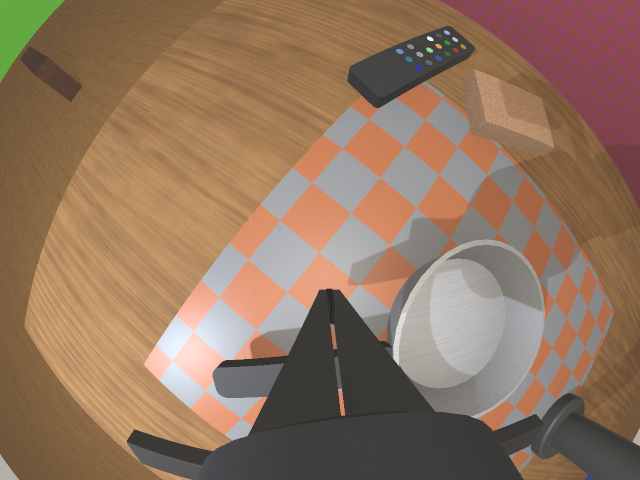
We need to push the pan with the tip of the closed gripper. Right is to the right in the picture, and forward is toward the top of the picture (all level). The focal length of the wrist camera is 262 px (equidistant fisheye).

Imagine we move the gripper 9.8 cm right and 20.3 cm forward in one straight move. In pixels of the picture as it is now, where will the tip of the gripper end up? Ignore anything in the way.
[434, 55]

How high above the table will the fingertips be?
2.6 cm

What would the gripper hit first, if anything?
Nothing

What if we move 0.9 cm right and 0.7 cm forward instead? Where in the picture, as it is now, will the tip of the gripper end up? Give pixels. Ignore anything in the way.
[343, 287]

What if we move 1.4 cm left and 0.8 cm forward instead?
[306, 285]

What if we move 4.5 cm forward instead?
[328, 225]

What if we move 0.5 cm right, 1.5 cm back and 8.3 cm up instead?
[359, 376]
